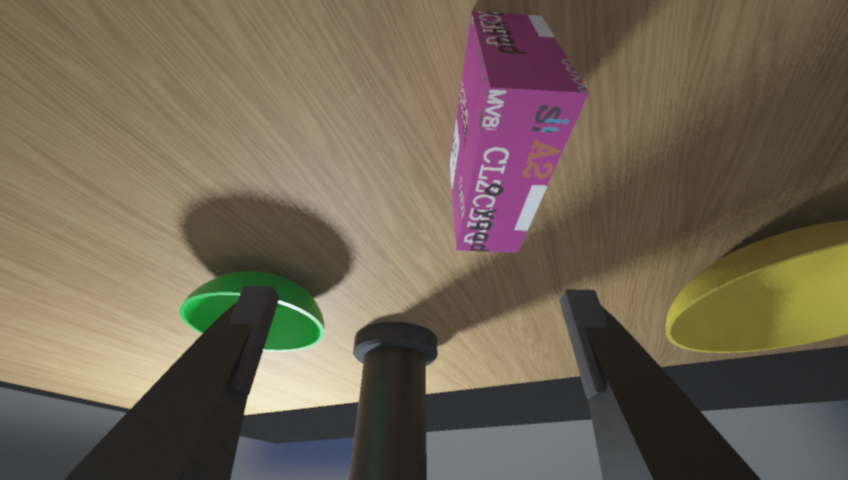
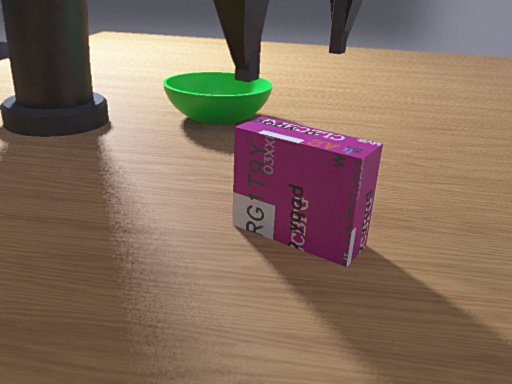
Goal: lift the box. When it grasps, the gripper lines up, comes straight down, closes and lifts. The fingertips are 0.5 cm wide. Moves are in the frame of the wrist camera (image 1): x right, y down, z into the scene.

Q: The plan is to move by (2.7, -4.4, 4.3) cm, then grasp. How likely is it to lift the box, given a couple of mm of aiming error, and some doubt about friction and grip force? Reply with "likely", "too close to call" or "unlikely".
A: likely

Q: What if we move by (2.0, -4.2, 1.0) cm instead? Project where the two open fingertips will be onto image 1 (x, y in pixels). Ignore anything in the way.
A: (342, 174) and (603, 178)

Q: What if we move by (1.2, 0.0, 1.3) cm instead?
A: (325, 286) and (579, 289)
